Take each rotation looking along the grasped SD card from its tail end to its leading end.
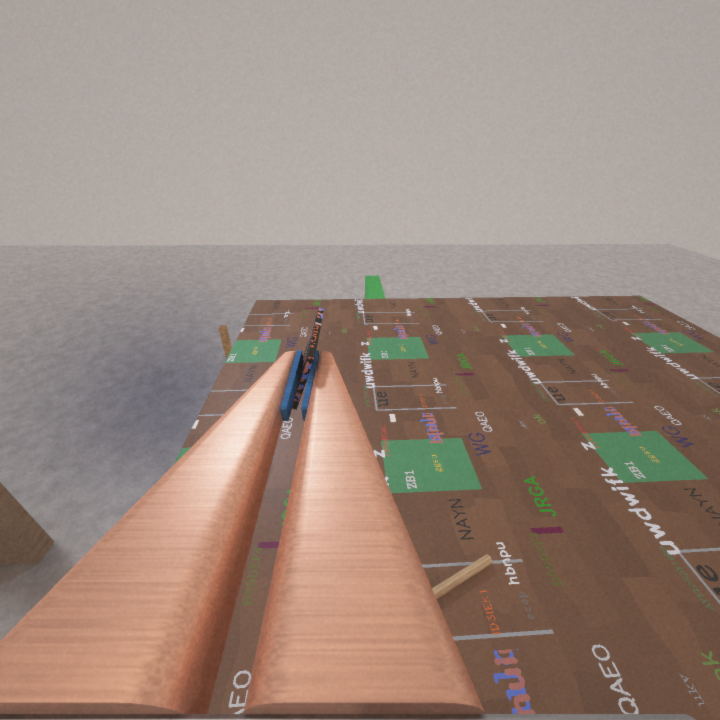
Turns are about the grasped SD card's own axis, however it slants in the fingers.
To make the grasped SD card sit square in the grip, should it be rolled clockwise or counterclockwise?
Counterclockwise
